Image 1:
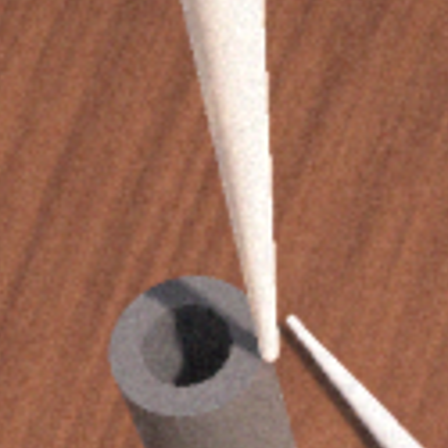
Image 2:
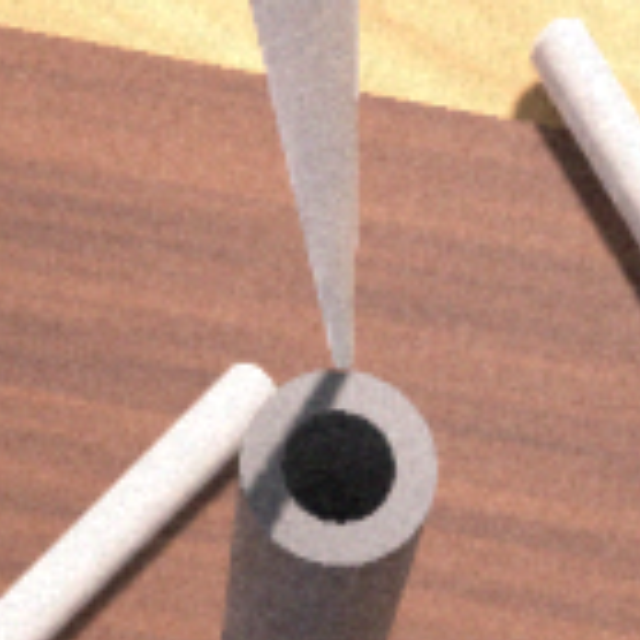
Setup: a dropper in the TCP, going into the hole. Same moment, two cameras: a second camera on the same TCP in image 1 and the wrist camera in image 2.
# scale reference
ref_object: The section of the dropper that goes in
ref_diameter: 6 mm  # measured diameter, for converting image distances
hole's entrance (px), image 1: (186, 345)
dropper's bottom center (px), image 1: (269, 354)
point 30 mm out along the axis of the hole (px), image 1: (89, 63)
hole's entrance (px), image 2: (338, 467)
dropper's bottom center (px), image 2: (343, 359)
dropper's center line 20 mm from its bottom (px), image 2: (323, 168)
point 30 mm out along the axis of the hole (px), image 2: (393, 205)
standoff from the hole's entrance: 0.2 mm
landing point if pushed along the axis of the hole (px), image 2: (343, 361)
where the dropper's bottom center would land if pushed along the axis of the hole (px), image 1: (270, 356)
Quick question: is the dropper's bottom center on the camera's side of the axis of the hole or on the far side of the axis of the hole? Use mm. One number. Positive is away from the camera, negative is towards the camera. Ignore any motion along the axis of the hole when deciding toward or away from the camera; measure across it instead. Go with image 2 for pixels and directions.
6.2
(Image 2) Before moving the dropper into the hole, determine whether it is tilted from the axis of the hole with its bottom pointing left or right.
right
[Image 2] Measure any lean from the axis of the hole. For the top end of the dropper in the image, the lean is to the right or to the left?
left
